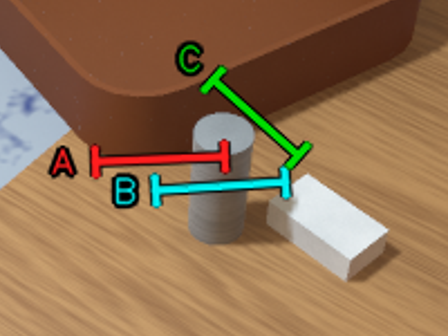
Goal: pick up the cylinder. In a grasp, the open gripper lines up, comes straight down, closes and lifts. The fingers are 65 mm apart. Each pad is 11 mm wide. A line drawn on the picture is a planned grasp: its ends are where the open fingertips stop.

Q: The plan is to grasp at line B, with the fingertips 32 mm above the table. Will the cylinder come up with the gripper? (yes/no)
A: yes
